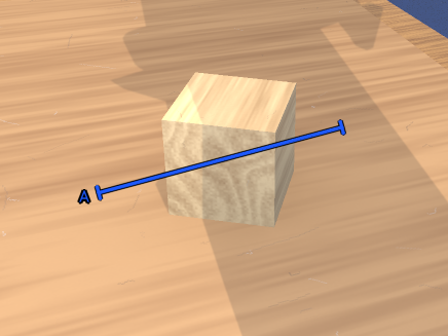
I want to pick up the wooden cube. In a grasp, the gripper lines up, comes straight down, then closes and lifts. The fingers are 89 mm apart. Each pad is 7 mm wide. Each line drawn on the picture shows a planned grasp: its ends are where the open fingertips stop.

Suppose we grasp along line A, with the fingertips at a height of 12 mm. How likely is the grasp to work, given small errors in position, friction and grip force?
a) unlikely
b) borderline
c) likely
c
